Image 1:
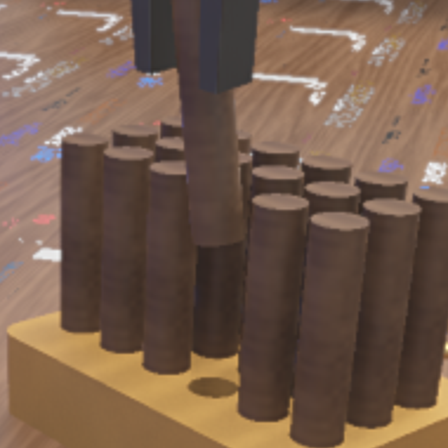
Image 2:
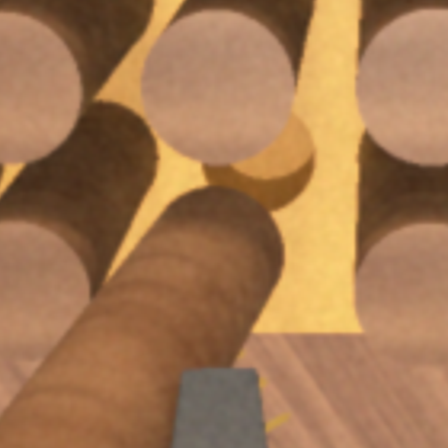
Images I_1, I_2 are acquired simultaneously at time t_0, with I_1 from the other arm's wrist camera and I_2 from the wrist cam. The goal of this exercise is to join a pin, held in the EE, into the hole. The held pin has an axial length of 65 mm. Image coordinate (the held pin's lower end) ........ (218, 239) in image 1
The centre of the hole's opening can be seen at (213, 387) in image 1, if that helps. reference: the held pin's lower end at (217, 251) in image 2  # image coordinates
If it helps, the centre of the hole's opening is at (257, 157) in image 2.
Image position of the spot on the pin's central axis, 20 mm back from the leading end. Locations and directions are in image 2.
(162, 334)

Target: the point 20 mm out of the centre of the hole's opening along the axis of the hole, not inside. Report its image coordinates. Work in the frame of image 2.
(245, 204)

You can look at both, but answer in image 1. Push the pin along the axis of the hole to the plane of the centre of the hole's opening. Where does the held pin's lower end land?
(209, 385)

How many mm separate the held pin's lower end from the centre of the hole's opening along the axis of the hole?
36 mm

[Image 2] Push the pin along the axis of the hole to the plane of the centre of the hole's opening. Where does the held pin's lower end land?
(245, 157)

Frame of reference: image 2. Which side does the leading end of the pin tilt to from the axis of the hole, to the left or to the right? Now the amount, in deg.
8° right

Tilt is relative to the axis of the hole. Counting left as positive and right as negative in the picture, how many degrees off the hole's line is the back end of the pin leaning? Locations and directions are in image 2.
8°

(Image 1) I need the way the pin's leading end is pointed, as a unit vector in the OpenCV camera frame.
[0.11, 0.91, 0.41]

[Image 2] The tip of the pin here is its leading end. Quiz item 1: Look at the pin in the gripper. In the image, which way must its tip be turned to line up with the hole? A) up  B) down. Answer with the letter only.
B

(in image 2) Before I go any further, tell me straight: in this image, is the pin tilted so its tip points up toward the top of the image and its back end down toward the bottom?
Yes

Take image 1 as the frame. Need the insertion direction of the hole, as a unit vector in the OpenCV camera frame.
[-0.02, 0.88, 0.47]

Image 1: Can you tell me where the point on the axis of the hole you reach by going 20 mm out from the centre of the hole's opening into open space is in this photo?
(218, 308)

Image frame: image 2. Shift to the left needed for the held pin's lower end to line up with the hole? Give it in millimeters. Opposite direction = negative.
-1

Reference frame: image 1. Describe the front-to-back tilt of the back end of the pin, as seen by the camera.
Leaning away from the camera

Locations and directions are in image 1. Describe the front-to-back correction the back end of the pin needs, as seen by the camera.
Leaning toward the camera
